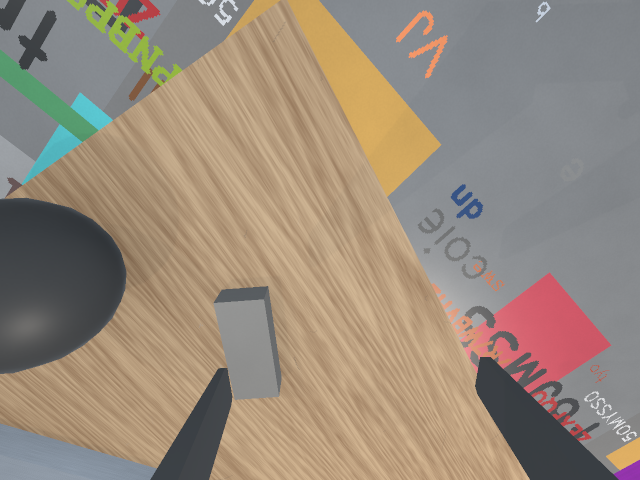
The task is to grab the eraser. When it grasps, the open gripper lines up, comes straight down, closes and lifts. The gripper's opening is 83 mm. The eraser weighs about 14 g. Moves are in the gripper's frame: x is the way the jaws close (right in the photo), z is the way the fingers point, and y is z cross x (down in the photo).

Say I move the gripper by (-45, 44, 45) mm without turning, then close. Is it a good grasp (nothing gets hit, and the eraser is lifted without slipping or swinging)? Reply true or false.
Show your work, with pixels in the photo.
Open fingertips: (179, 384) and (335, 378)
Their height above the table: 9 mm
Way in: clear.
The fingers overlap it by 4 mm from their tips.
Width at the pads: 23 mm
Once gripped, the pads press on it head-on.
Weight: about 14 g
Center of mass: (251, 344), 23 mm horizontally from the middle of where it's gripped
The pads can hold that.
Answer: true

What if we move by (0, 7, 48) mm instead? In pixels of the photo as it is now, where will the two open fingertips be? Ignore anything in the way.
(258, 317) and (424, 310)

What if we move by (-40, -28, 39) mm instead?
(154, 263) and (346, 255)
